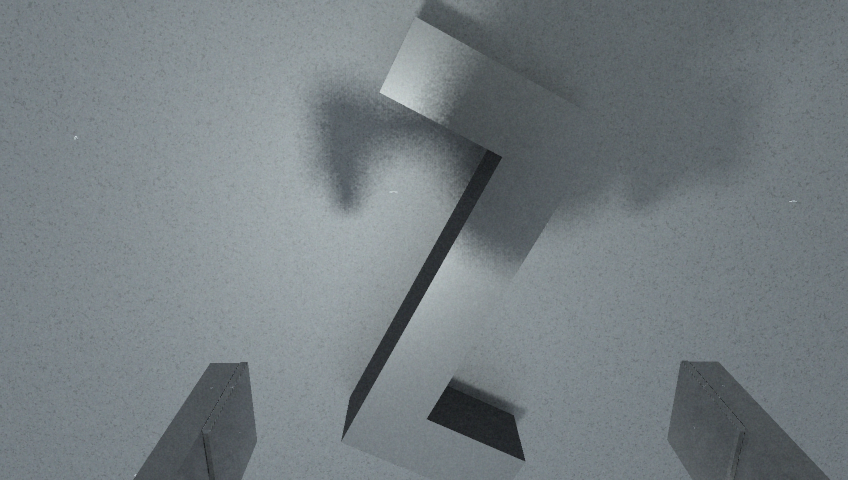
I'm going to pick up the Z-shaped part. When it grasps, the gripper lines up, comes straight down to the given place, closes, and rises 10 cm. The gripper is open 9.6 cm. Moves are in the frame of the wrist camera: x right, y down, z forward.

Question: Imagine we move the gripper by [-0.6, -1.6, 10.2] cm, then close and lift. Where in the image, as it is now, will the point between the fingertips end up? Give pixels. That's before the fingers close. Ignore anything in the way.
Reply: [430, 290]

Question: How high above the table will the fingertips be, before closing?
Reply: 1.0 cm

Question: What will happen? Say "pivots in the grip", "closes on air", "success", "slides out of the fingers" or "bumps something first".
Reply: success
